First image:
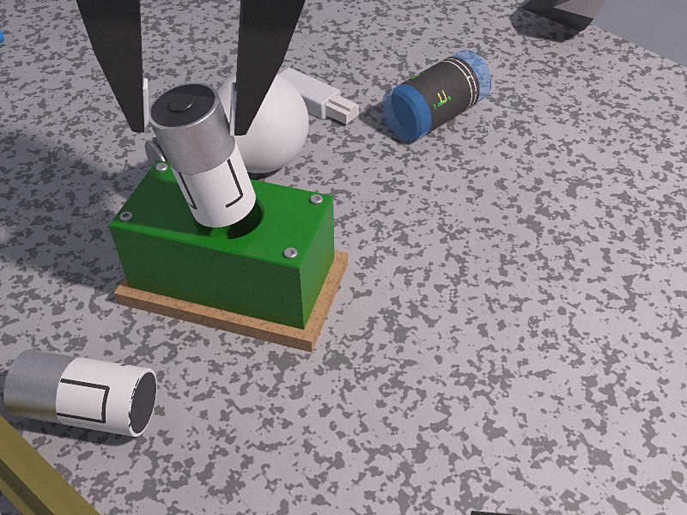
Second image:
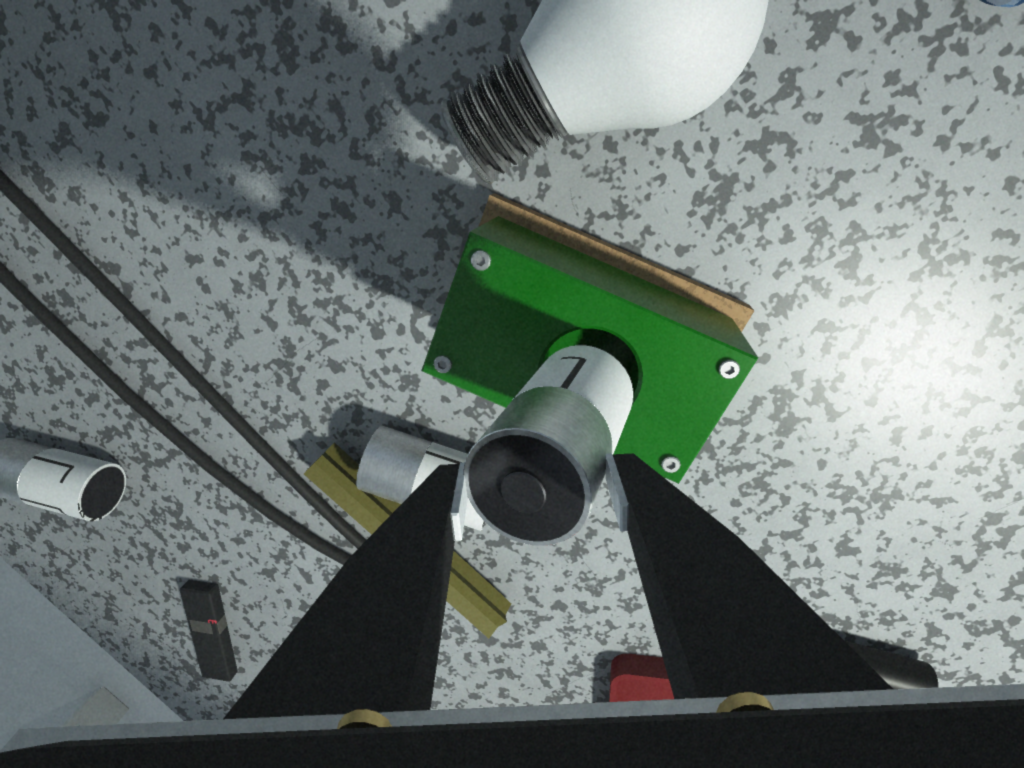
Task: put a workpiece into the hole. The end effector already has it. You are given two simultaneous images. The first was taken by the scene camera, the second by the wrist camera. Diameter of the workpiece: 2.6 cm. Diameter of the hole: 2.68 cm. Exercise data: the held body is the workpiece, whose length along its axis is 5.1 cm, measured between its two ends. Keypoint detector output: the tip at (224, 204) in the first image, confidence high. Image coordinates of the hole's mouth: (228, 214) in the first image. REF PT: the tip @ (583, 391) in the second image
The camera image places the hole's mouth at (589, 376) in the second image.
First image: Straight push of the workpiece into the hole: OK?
Not yet. Swing the workpiece's back end 9.8° right, pivoting on its tip. Shift the workpiece 1.2 mm right and 1.4 mm away from the camera. Then guide it straight in.
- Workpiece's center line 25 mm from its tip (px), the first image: (204, 157)
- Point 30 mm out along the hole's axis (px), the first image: (219, 157)
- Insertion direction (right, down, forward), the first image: [0.01, 0.68, 0.74]
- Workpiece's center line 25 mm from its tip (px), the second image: (559, 432)
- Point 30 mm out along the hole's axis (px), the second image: (582, 423)
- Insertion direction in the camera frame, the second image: [0.17, -0.38, 0.91]
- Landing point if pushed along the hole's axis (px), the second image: (585, 381)
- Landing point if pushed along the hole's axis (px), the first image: (226, 216)
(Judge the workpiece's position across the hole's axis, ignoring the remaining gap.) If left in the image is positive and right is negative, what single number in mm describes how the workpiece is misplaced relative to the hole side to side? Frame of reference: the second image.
+0.9 mm
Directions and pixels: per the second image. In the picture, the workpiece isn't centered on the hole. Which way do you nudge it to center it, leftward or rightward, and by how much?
Rightward, 0.9 mm
